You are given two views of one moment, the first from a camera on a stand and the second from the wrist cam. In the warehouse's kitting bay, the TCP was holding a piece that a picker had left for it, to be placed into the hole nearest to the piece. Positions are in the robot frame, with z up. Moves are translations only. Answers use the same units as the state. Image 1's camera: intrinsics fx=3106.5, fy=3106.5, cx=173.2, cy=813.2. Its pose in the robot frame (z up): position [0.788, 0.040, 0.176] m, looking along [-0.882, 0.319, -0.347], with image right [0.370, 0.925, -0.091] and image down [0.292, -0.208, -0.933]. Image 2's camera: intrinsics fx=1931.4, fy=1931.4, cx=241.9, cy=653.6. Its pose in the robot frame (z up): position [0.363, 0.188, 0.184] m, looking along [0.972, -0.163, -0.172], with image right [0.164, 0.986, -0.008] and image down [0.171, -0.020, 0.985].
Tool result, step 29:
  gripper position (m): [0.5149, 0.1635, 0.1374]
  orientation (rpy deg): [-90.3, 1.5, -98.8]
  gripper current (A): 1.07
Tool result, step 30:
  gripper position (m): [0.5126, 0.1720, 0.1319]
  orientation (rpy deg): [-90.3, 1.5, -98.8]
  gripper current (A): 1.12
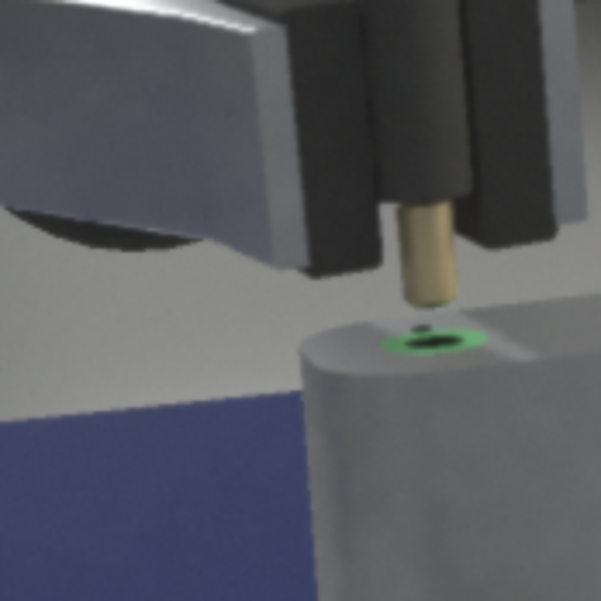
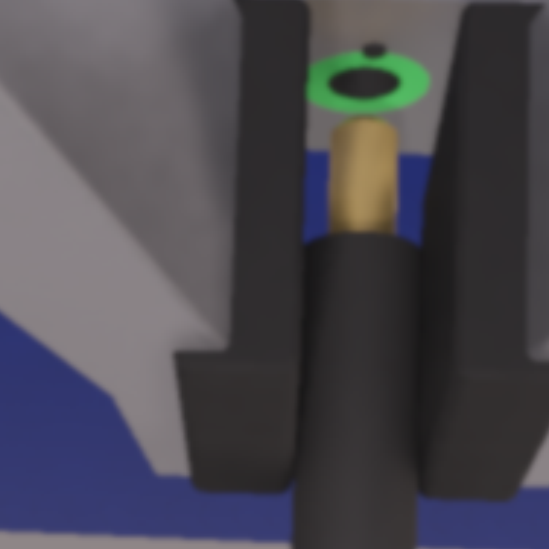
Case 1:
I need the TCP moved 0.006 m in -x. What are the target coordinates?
[0.5066, 0.1720, 0.1319]

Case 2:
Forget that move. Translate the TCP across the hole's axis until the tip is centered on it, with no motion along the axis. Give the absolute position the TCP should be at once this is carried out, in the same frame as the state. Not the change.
[0.5127, 0.1720, 0.1319]

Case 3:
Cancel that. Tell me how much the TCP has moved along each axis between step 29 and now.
[-0.0023, 0.0085, -0.0055]
